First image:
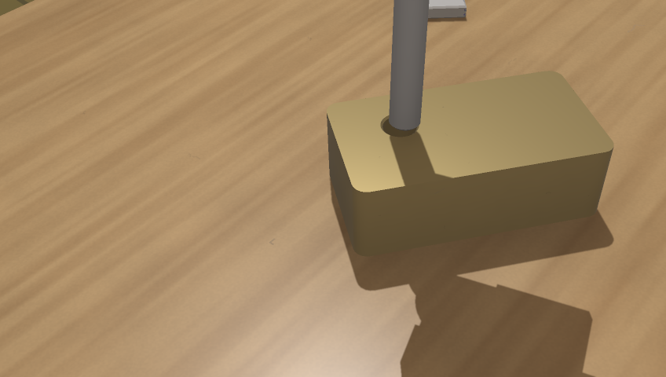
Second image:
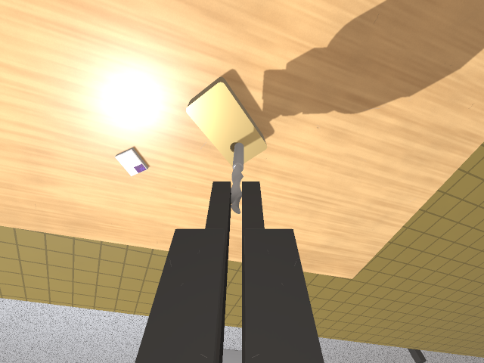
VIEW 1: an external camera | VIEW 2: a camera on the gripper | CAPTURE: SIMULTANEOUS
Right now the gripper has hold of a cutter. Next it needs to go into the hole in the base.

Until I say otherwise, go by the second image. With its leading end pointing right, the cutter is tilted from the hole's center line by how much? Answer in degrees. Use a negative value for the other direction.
5
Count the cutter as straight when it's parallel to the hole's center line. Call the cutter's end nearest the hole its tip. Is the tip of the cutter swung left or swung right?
It's swung right.
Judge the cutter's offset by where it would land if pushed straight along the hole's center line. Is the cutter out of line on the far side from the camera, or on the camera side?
On the camera side, 1.9 mm.
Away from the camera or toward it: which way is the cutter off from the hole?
toward
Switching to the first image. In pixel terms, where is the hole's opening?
(399, 124)
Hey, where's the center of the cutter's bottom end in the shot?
(404, 123)
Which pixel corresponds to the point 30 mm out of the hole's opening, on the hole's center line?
(403, 21)
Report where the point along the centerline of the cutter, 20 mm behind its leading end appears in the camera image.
(408, 52)
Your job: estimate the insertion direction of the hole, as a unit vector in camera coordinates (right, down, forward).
[0.03, 0.74, 0.67]
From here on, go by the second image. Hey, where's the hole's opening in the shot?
(235, 147)
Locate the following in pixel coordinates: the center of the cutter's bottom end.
(239, 146)
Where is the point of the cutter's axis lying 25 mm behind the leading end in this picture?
(238, 161)
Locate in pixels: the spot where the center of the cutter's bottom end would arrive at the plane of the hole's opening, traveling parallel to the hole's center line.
(239, 145)
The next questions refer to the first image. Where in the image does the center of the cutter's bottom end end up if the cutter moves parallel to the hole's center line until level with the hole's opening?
(404, 133)
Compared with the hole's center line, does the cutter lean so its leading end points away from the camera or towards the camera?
Towards
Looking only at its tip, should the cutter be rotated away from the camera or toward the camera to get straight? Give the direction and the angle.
Away from the camera, 4°
